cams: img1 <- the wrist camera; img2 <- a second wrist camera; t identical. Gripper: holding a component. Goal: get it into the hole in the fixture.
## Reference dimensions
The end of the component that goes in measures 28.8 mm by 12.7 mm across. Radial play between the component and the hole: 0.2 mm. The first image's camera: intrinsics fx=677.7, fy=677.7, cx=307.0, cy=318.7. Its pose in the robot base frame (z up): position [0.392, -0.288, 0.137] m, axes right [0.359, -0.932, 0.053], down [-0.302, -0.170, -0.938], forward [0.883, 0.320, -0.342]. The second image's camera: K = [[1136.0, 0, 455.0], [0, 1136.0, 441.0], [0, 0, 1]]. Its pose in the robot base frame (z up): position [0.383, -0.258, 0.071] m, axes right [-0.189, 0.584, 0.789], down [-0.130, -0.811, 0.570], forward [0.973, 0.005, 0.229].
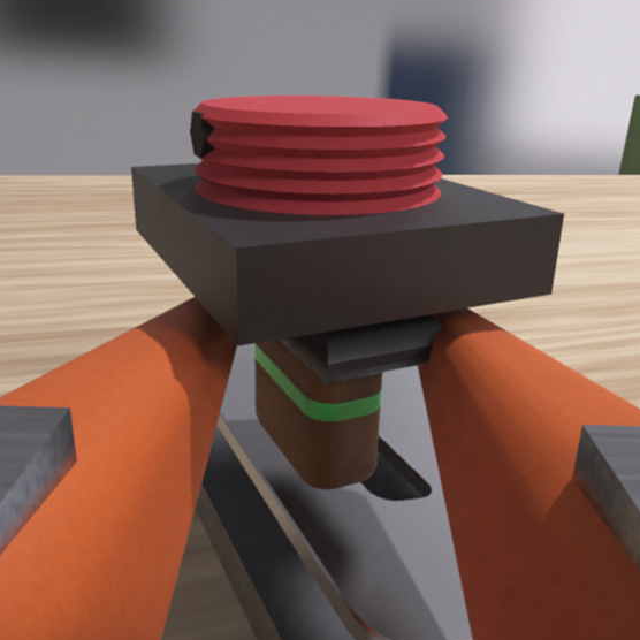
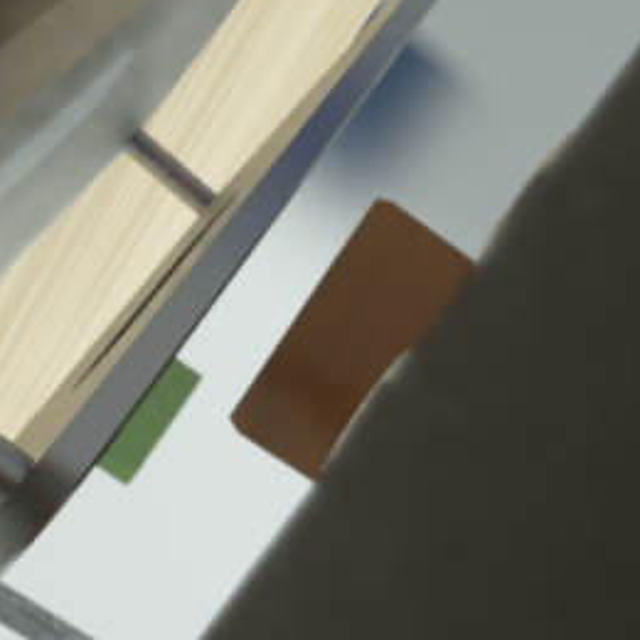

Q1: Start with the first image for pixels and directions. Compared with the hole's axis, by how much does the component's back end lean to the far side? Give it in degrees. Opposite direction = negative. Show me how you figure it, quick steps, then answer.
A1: If it were straight, the component would be seen about 63° from end-on
It's seen about 58° from end-on
Its back end leans 63 - 58 = 5° to the near side, so its tip points to the far side
=> -5

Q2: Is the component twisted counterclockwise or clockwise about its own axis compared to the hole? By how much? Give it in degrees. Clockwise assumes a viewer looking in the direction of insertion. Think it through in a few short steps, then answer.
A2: Across its tip, its midline runs from x=279, y=449 to x=342, y=434
Matched to the hole, that would run from x=279, y=449 to x=342, y=435
So it's rolled about 1° counterclockwise
=> counterclockwise, 1 deg

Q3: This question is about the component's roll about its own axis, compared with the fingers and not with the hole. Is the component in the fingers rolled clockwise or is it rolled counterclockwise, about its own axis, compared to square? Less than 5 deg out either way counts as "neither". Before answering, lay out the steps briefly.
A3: Across its tip, its midline runs from x=279, y=449 to x=342, y=434
Square in the fingers, that would run from x=277, y=441 to x=346, y=443
So it's rolled about 27° counterclockwise
=> counterclockwise

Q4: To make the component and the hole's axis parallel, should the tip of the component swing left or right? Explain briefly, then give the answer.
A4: Tip at x=311, y=442
50 mm back along its center line: x=318, y=147
If it were straight, that would be at x=363, y=149
The difference has a component of 42.3 px left
At about 6.68 px/mm, that's 42.3 / 6.68 = 6.3 mm
Its back end leans asin(6.3 / 50) = 7° that way, so its tip points right
=> left

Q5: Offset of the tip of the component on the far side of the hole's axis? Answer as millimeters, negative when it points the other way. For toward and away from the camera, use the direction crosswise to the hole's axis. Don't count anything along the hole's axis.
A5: -12.9

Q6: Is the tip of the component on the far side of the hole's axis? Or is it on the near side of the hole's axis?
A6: near side
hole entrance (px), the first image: x=370, y=457
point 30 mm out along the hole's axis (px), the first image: x=400, y=310
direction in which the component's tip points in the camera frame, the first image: [-0.02, 0.93, 0.37]
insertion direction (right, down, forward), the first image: [-0.15, 0.94, 0.30]
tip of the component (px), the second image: x=306, y=302
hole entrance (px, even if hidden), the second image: x=184, y=305
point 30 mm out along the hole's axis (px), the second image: x=399, y=483
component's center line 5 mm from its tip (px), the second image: x=351, y=333
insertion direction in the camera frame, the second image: [-0.72, -0.62, -0.30]
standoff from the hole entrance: 7.3 mm
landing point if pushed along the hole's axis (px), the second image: x=244, y=249
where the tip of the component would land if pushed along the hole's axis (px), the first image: x=305, y=478

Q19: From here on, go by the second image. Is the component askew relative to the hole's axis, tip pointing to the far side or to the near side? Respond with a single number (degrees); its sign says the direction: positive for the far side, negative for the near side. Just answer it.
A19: 7
